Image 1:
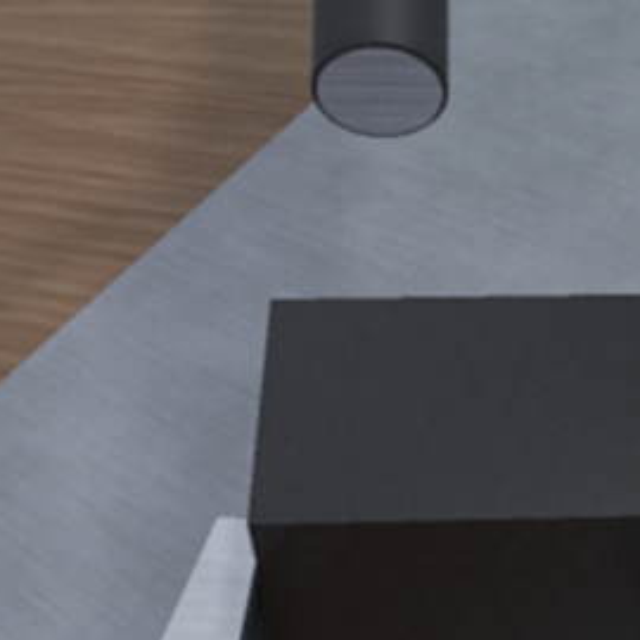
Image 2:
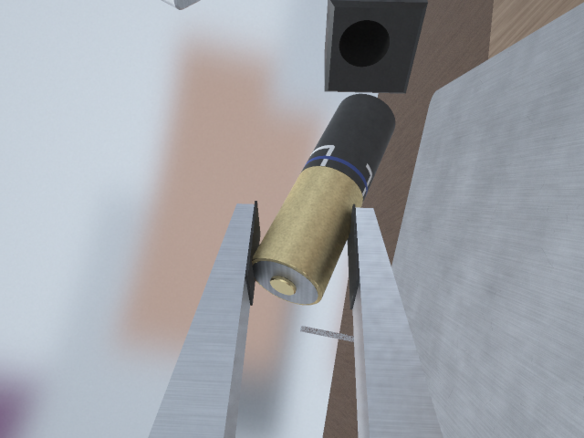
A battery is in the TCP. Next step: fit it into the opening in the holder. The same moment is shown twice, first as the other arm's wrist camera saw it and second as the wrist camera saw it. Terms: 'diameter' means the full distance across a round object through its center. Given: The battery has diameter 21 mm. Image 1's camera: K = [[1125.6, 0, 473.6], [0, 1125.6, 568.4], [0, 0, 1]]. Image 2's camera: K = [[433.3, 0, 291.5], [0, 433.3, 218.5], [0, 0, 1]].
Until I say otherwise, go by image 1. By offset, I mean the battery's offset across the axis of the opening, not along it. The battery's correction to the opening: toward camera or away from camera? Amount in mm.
Away from camera, 4 mm.

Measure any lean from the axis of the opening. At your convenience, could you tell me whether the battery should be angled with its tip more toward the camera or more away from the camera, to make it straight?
Toward

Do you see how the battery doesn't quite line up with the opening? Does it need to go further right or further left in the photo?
It needs to go further right.

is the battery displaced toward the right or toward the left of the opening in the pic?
toward the left
